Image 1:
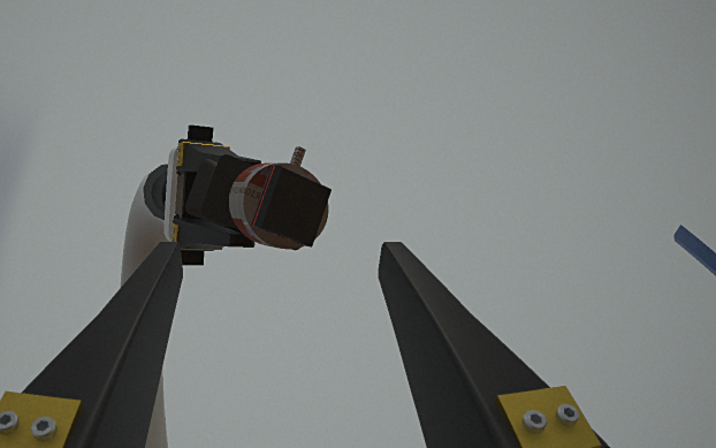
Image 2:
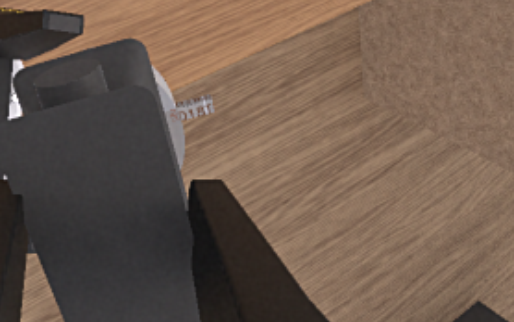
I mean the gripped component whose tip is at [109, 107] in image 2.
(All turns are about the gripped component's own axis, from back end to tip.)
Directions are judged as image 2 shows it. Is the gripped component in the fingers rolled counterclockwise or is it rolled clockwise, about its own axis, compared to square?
counterclockwise
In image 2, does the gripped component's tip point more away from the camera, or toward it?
away
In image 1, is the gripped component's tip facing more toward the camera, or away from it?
toward
